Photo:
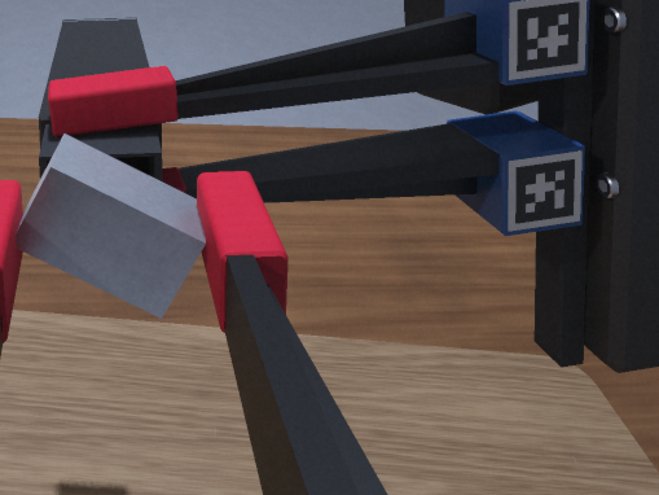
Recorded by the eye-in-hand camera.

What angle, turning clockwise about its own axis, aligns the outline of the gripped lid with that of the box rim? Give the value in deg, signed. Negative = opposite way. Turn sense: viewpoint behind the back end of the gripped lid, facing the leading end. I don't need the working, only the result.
-28

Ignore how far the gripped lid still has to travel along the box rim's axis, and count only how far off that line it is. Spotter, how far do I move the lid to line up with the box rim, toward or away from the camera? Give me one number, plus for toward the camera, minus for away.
-2.4 mm

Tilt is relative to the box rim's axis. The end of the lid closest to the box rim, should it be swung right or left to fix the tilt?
It should be swung left.

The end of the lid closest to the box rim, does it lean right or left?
It leans right.

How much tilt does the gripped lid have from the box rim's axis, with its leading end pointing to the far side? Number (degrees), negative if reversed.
0

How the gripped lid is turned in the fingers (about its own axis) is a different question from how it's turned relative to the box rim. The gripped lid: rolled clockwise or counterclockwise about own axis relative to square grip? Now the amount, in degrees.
Clockwise, 28 degrees
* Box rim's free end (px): (101, 183)
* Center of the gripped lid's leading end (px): (114, 202)
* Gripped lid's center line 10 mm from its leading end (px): (109, 230)
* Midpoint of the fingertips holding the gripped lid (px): (110, 209)
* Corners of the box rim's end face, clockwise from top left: (38, 157), (161, 152), (162, 209), (41, 214)
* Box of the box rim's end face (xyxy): [38, 152, 162, 214]
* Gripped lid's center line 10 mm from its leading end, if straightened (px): (115, 230)
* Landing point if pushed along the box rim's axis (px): (112, 171)
